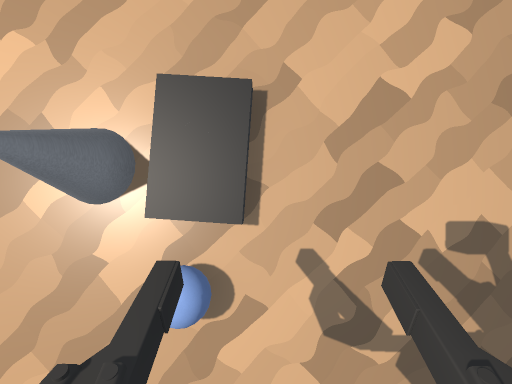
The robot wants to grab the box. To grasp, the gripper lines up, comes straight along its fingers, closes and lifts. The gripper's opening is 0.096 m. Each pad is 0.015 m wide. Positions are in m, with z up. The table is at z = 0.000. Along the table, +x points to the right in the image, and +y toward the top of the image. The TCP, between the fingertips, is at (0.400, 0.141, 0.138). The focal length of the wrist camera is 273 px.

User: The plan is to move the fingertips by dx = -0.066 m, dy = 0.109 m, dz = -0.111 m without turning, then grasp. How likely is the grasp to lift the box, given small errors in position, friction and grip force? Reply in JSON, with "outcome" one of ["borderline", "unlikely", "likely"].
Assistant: {"outcome": "borderline"}
